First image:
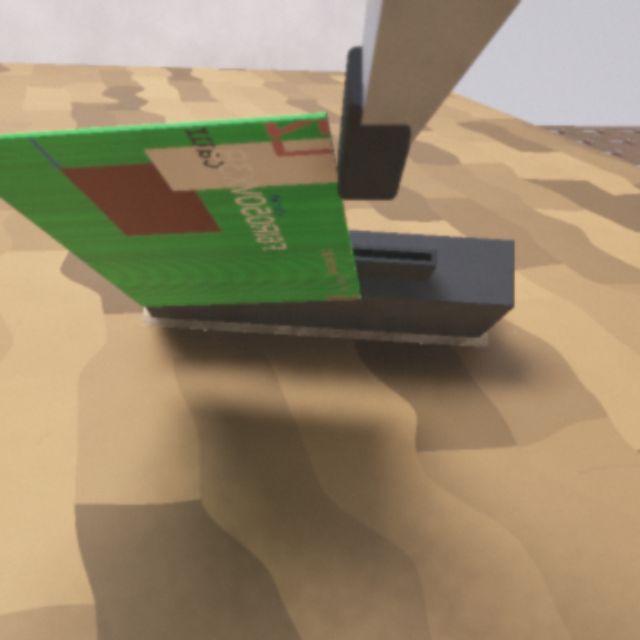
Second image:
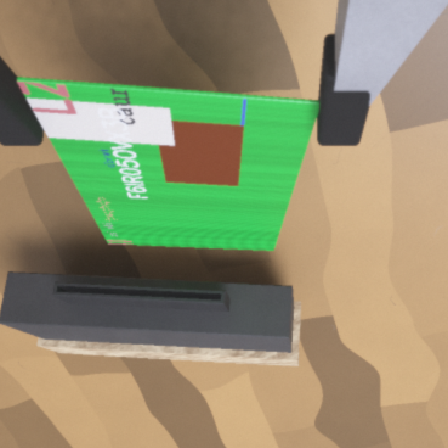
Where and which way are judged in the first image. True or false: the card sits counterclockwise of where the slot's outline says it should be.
True.
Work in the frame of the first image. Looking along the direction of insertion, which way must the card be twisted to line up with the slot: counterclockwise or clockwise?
clockwise
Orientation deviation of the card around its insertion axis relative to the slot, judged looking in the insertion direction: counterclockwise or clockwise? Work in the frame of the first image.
counterclockwise
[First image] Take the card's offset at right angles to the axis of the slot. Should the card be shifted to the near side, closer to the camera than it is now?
No
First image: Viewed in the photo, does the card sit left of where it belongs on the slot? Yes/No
Yes
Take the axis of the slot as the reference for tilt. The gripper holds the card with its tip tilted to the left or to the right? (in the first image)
The tip is tilted to the right.
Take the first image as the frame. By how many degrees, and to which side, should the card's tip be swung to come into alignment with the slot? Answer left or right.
9 degrees, left
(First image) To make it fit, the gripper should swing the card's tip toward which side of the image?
Left
